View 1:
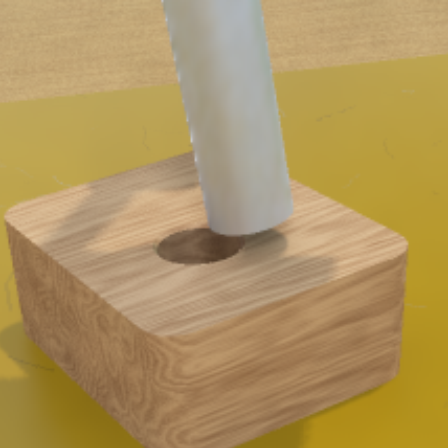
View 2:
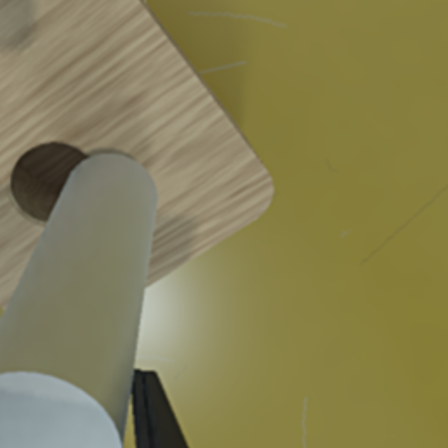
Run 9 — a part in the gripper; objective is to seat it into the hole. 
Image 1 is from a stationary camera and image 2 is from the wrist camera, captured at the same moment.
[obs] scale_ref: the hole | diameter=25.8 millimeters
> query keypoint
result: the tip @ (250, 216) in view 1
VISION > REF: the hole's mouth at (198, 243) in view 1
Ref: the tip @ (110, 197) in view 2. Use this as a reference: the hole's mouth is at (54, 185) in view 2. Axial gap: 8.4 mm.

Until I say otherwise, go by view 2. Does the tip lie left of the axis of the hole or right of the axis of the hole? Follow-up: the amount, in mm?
Right, 16.0 mm
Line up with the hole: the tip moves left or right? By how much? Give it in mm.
Left, 16.0 mm
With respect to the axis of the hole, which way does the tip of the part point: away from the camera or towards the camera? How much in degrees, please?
Away, 1°
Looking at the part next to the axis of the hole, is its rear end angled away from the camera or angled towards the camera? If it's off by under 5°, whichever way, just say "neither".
neither
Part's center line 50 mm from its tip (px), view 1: (218, 42)
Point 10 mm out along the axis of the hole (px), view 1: (196, 212)
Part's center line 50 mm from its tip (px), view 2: (82, 290)
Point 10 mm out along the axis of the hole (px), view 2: (52, 199)
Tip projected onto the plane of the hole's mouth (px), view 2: (109, 185)
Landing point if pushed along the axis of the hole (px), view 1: (251, 242)
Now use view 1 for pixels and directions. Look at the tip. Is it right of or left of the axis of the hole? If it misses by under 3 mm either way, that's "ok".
Right
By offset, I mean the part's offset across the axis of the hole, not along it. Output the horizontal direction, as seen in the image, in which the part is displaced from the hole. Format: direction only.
right
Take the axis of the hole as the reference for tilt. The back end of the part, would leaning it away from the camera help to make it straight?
No
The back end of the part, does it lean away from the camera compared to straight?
Yes
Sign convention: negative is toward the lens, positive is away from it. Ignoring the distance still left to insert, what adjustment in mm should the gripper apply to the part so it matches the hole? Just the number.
1.5
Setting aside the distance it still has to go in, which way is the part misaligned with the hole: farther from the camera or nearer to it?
Nearer
